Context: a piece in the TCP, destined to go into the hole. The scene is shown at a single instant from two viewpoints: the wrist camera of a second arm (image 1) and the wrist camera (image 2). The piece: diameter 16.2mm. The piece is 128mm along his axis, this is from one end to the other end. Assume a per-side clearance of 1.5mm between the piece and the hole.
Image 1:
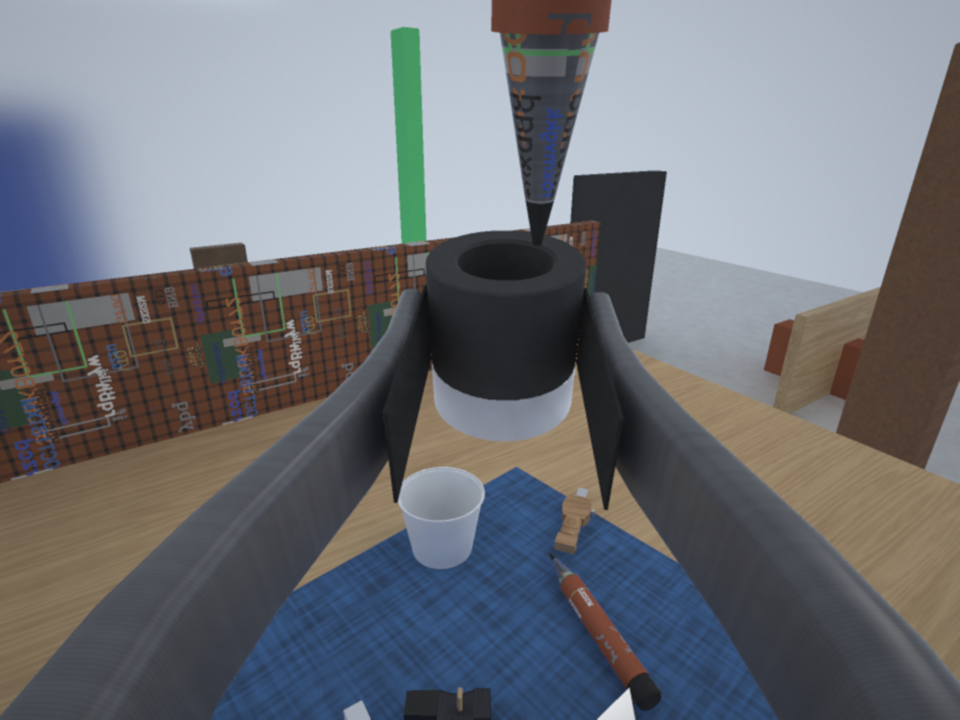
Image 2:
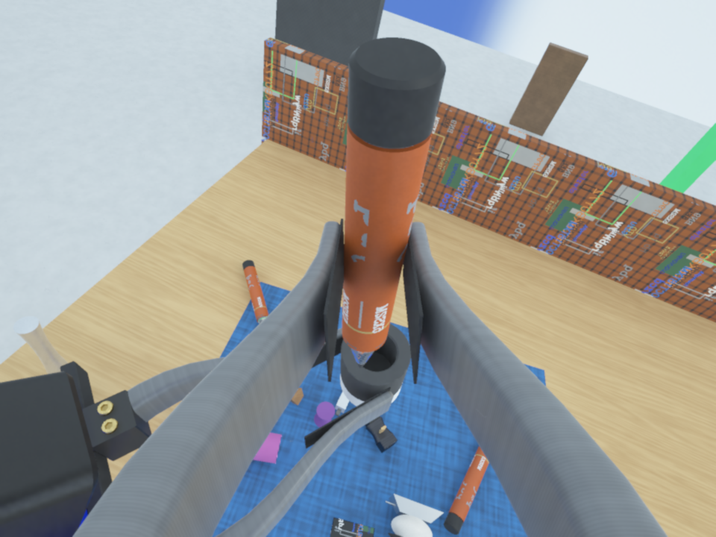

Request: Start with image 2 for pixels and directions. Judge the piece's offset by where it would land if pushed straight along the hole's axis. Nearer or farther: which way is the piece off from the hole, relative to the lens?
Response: Nearer

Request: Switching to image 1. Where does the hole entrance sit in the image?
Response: [505, 258]

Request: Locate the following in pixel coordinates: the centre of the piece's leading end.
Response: [537, 244]

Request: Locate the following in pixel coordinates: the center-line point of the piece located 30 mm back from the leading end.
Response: [548, 41]

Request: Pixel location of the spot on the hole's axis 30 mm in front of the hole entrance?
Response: [509, 90]

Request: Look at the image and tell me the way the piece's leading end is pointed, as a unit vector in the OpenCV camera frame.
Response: [0.01, 0.83, 0.56]

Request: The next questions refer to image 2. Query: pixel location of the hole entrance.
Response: [376, 350]

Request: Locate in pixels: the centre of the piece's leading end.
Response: [360, 366]

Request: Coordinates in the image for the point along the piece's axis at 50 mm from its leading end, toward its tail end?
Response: [368, 303]

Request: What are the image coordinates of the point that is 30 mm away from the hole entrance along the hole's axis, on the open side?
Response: [382, 317]

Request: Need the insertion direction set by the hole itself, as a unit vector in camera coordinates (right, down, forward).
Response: [-0.04, 0.59, 0.80]

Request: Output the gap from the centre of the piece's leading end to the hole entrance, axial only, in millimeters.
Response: 8 mm

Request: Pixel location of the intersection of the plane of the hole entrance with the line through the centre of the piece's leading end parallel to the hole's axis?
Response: [359, 373]

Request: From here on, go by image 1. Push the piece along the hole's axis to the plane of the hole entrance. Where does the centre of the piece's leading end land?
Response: [534, 285]

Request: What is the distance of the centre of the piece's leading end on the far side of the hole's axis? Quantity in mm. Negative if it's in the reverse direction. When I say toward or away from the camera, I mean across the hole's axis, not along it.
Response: -12

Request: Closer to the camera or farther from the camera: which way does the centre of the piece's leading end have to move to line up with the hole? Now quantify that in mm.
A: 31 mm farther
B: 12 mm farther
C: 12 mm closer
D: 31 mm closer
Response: B
